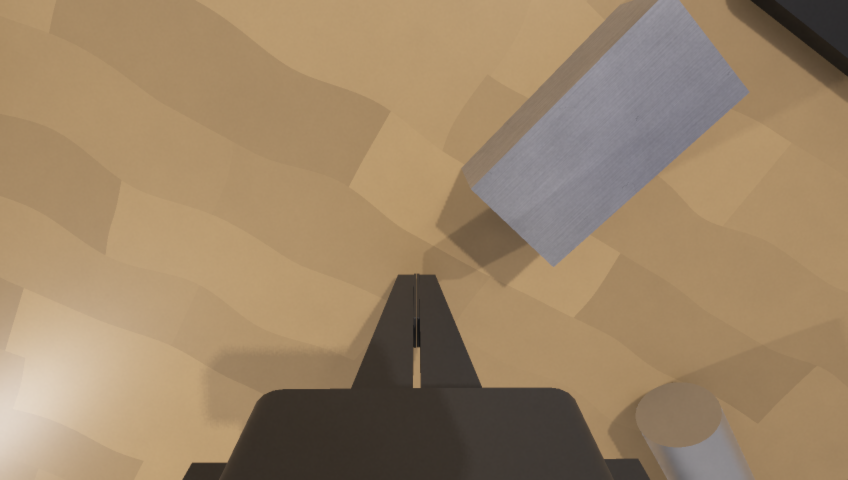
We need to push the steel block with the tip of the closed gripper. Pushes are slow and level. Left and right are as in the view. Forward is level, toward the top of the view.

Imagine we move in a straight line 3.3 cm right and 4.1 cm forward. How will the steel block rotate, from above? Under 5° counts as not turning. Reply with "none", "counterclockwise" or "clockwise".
none

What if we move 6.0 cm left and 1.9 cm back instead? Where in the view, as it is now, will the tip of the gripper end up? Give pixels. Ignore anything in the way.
(262, 332)

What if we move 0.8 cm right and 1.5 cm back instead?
(436, 321)

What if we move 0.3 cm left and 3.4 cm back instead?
(408, 363)
